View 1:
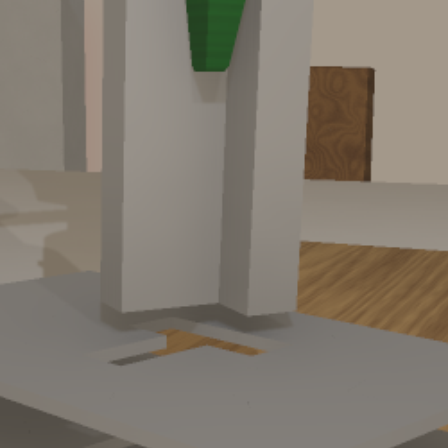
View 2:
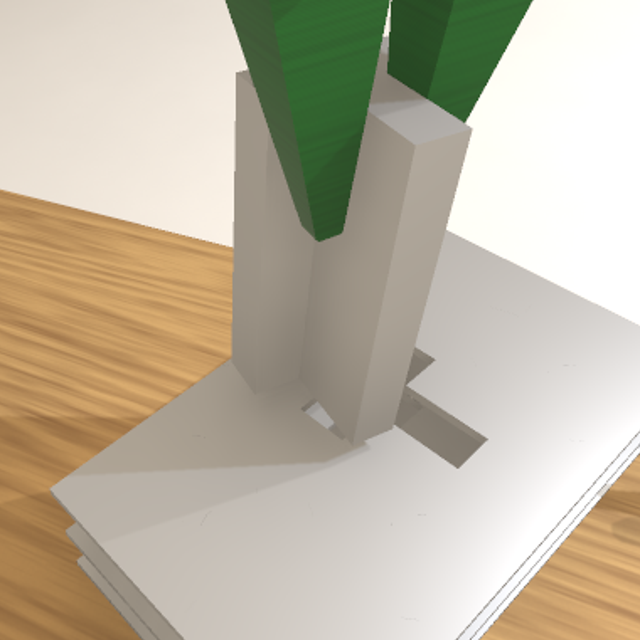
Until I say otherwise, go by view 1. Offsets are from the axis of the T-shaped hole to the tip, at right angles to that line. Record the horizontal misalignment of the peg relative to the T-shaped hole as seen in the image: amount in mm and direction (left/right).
2.9 mm right
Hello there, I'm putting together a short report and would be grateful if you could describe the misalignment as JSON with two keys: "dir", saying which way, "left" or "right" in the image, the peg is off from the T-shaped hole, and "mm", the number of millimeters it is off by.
{"dir": "right", "mm": 2.9}
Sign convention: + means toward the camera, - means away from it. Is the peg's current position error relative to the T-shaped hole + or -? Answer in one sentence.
The error is -.
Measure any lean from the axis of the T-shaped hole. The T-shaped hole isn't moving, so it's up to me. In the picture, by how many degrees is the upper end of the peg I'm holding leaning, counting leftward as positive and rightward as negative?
-1.5°
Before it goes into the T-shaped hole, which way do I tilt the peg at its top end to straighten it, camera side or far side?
Far side
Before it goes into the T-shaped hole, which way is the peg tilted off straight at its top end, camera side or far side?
Camera side
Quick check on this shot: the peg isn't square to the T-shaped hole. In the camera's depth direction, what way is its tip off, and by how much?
Away from the camera, 2.1°
